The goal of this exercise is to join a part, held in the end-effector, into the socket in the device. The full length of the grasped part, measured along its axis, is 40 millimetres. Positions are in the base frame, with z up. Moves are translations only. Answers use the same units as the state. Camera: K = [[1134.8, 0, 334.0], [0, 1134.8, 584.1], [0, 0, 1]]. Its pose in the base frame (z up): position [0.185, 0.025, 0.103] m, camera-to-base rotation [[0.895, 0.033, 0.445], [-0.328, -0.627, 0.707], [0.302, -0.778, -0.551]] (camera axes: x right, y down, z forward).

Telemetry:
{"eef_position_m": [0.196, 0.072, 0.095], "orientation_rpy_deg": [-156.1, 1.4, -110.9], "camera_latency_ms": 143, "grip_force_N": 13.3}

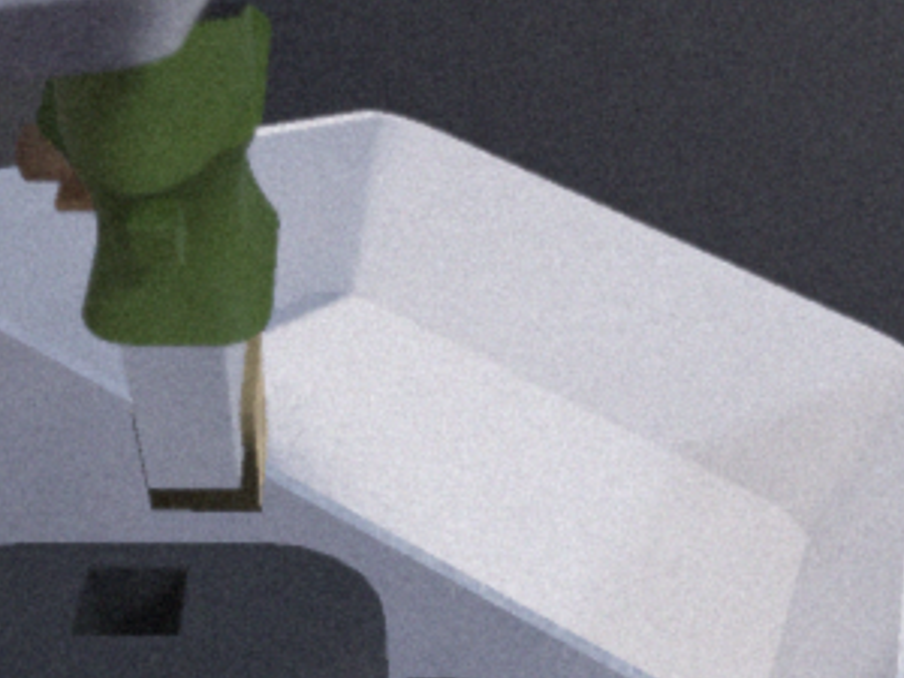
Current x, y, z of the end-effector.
[0.196, 0.072, 0.095]

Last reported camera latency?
143 ms
